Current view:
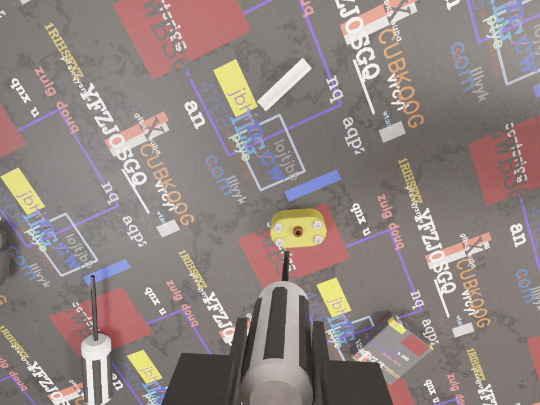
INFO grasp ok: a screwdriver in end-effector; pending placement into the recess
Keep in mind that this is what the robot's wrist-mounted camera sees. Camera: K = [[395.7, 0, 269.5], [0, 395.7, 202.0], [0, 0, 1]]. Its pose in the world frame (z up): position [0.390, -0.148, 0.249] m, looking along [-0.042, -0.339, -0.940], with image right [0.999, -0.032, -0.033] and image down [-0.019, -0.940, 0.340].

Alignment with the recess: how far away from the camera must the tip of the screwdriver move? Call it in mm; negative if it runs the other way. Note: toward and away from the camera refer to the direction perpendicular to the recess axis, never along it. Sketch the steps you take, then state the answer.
Tip at (287, 252), recess at (298, 233)
Gap along the axis ≈ 35.1 mm
Pushed straight in, it lands at (286, 226)
Its miss has a component of 7.0 px toward the camera
Scale that way ≈ 1.49 px/mm
Offset = 7.0 / 1.49 = 4.7 mm
Answer: 4.7
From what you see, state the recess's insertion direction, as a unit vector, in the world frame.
[0.00, 0.00, -1.00]
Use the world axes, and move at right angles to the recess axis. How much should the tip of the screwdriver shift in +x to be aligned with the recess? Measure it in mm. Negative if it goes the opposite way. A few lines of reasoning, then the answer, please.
Move right ≈ 6.9 mm, along [1.00, 0.03, 0.00]
Move away from the camera ≈ 4.7 mm, along [0.03, -1.00, 0.00]
x: 6.9 × 1.0 + 4.7 × 0.03 = 7.0 mm
Answer: 7.0
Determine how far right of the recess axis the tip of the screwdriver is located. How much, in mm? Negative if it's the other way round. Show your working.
Tip at (287, 252), recess at (298, 233)
Gap along the axis ≈ 35.1 mm
Pushed straight in, it lands at (286, 226)
Its miss has a component of 11.2 px left
Scale that way ≈ 1.63 px/mm
Offset = 11.2 / 1.63 = 6.9 mm
Answer: -6.9
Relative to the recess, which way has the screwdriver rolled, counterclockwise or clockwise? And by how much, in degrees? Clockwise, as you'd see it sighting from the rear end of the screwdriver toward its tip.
Unclear from this view: somewhere between 49° clockwise and 3° counterclockwise. I'd look again from closer, or from another side.
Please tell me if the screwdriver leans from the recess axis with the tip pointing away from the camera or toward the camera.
away
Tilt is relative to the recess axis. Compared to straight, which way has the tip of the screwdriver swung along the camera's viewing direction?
Away from the camera
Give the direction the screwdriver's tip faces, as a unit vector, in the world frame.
[0.03, -0.11, -0.99]
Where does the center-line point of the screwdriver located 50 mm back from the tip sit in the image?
(283, 297)
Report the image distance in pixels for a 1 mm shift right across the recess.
1.6
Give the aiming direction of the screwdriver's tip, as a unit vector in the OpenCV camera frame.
[0.07, -0.24, 0.97]
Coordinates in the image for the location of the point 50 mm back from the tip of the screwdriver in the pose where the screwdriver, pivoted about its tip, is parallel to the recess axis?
(287, 308)
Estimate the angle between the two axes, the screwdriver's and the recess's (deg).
6°
